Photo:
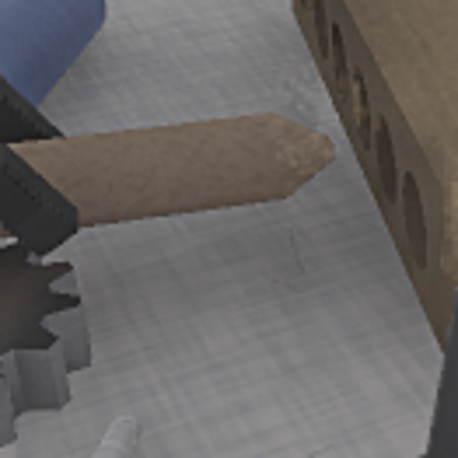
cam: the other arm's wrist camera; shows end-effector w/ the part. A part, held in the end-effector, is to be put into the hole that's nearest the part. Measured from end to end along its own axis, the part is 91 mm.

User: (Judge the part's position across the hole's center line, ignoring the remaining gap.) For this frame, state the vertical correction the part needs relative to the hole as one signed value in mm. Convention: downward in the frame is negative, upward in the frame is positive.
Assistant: -3.2 mm
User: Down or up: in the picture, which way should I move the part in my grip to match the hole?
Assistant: down
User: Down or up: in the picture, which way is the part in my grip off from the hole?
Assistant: up
